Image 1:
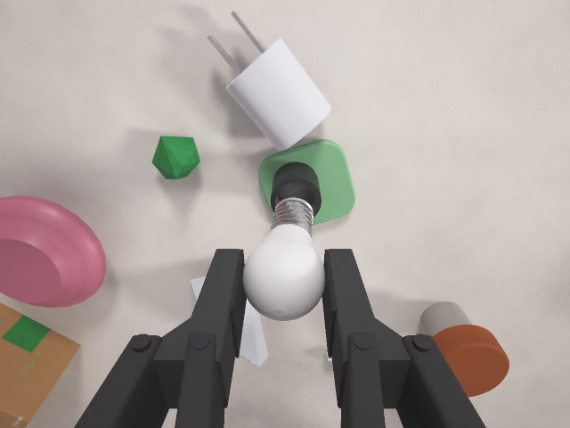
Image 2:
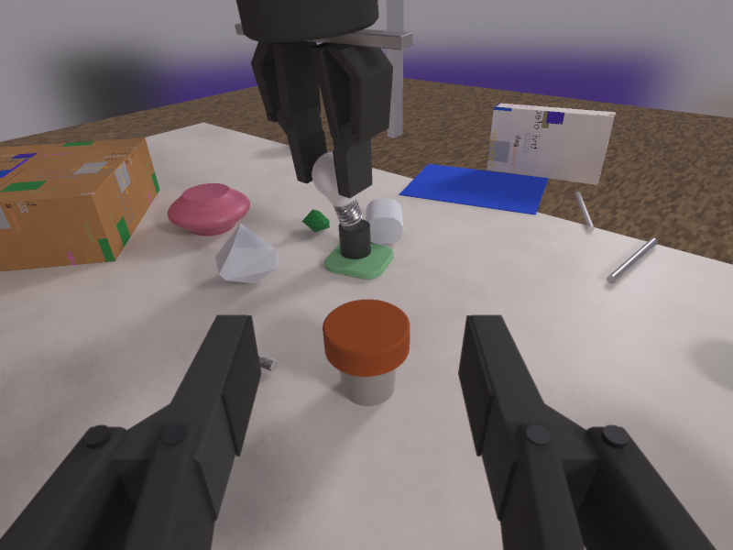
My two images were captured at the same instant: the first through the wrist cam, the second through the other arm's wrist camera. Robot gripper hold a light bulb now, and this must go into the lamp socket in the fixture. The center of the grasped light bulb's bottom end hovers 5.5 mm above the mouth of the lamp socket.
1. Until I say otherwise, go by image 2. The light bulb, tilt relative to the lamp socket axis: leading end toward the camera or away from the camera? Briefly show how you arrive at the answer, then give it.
If it were straight, the light bulb would be seen about 64° from end-on
It's seen about 58° from end-on
Its back end leans 64 - 58 = 6° toward the camera, so its leading end points away from the camera
Answer: Away
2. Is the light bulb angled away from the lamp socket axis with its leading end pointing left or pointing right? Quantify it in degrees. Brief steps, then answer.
Leading end at (351, 219)
50 mm back along its center line: (327, 155)
If it were straight, that would be at (347, 148)
The difference has a component of 20.1 px left
At about 1.58 px/mm, that's 20.1 / 1.58 = 12.7 mm
Its back end leans asin(12.7 / 50) = 15° that way, so its leading end points right
Answer: 15 degrees right
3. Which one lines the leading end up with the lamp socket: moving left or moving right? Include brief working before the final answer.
Leading end at (351, 219), lamp socket at (354, 225)
Gap along the axis ≈ 5.5 mm
Pushed straight in, it lands at (351, 226)
Its miss has a component of 2.8 px left
Scale that way ≈ 1.43 px/mm
Offset = 2.8 / 1.43 = 2.0 mm
Answer: Right
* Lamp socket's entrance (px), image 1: (295, 201)
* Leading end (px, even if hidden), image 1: (294, 211)
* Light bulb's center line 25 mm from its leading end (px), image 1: (287, 255)
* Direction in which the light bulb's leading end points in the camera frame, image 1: [0.11, -0.67, 0.73]
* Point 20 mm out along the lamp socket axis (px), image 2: (353, 199)
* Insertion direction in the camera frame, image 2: [0.03, 0.84, 0.54]
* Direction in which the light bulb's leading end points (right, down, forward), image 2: [0.28, 0.73, 0.62]
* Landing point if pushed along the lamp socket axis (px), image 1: (294, 206)
